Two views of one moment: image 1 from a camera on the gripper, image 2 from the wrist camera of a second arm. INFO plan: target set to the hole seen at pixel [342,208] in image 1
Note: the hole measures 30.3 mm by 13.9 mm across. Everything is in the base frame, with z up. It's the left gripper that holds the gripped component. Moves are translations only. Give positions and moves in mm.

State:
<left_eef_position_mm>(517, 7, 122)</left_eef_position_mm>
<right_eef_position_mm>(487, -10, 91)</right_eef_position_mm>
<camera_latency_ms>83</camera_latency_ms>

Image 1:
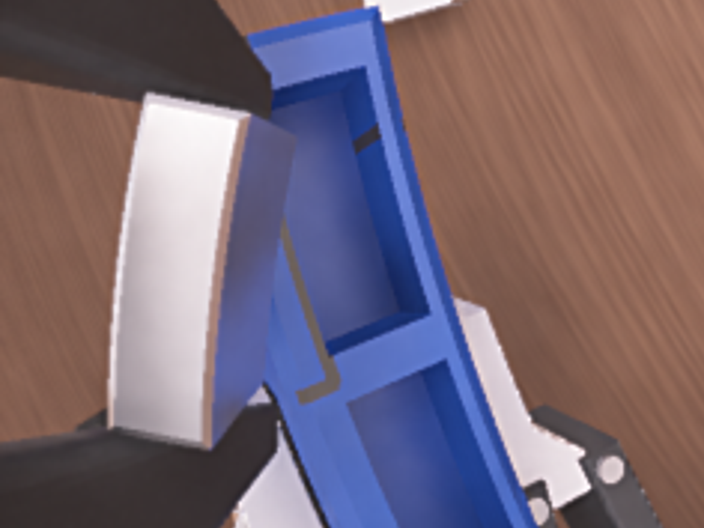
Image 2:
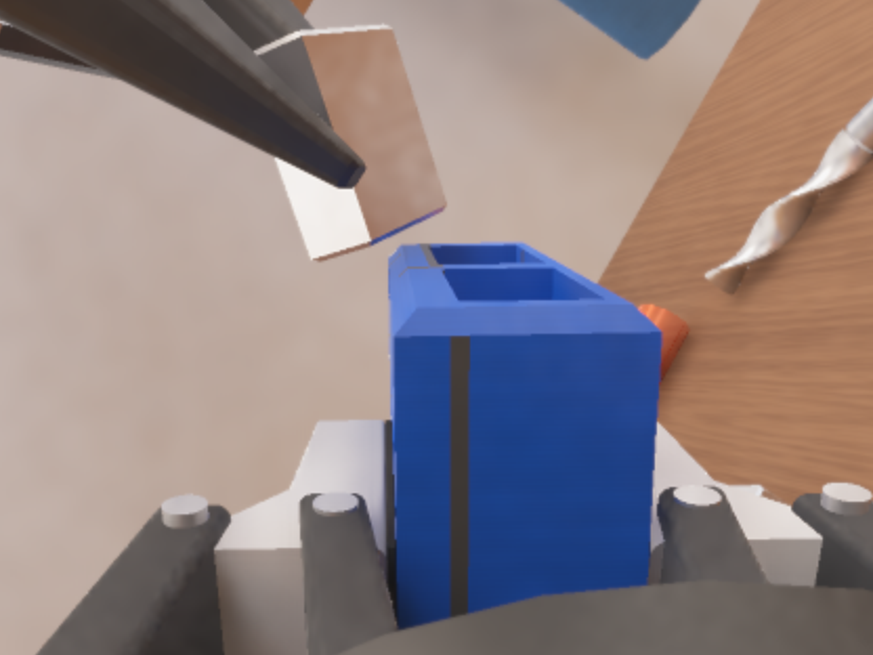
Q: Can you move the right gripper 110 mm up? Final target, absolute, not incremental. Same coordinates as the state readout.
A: (487, -10, 201)
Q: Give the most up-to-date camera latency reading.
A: 83 ms
